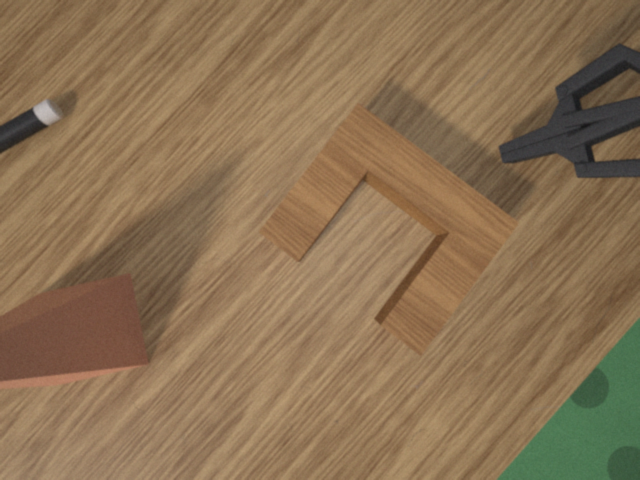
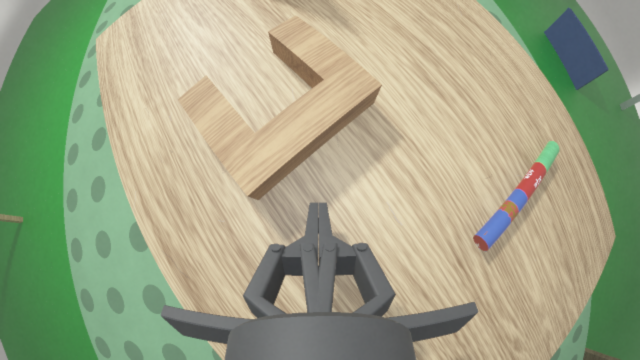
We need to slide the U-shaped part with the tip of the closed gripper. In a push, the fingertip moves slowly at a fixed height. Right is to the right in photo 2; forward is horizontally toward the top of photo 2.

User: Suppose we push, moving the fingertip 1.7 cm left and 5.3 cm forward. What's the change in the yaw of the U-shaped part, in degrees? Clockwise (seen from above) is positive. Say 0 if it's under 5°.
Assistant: 0

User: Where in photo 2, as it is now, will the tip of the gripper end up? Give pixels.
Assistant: (292, 130)

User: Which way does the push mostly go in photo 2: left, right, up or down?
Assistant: up

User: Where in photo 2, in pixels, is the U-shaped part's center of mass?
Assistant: (282, 103)
